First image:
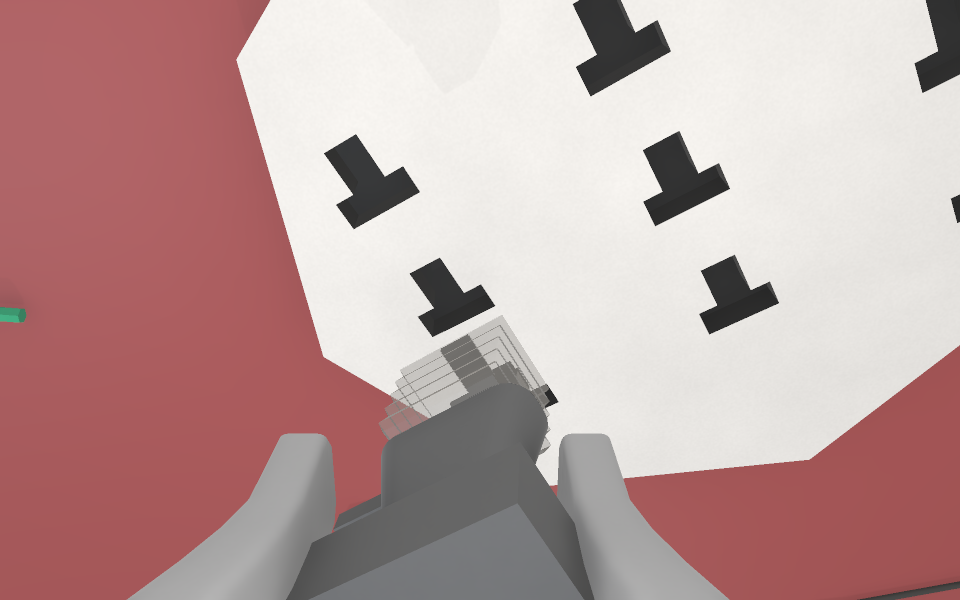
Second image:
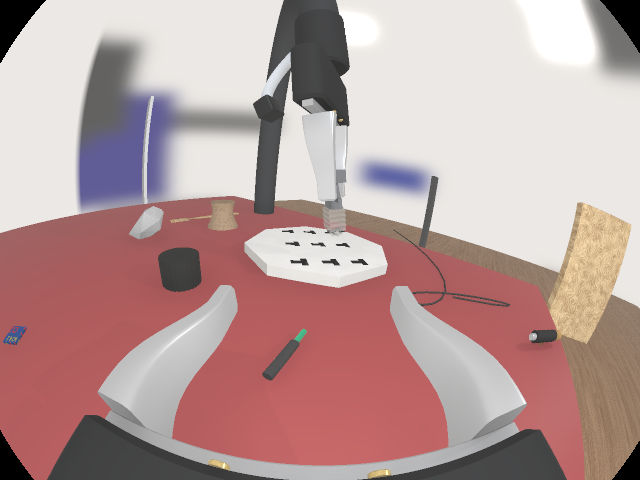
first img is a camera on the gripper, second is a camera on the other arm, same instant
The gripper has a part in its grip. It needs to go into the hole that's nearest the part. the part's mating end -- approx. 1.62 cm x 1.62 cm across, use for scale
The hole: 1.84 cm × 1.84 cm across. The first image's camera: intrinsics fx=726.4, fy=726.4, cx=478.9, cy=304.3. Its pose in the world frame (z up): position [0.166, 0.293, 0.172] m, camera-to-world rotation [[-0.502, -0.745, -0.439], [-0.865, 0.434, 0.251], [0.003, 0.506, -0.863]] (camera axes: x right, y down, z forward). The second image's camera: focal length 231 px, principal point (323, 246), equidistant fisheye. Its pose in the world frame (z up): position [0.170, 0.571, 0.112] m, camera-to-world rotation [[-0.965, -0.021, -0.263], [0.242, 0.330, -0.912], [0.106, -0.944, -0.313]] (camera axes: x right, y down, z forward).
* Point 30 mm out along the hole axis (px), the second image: (333, 236)
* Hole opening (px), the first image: (444, 294)
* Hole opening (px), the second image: (330, 262)
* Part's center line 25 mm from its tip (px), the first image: (466, 421)

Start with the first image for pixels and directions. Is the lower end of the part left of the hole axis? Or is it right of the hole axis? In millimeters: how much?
8 mm right

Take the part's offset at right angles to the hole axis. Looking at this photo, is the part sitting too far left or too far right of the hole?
It's sitting too far right.
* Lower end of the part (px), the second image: (335, 235)

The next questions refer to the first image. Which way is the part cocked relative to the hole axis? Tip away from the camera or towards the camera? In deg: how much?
9 deg away

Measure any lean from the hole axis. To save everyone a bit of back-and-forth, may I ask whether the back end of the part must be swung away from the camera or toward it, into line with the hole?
Away

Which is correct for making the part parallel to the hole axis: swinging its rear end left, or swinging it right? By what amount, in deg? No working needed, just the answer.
5 deg right

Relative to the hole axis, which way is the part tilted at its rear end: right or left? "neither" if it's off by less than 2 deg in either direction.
Left
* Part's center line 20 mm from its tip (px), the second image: (334, 218)
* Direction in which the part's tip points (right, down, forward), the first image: [0.07, -0.36, 0.93]

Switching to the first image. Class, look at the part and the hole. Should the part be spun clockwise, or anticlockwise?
clockwise

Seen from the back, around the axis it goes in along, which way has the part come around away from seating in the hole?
Counterclockwise
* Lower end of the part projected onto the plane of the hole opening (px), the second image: (332, 259)
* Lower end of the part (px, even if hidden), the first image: (477, 361)
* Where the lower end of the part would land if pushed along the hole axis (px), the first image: (477, 294)
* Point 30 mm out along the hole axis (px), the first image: (439, 364)
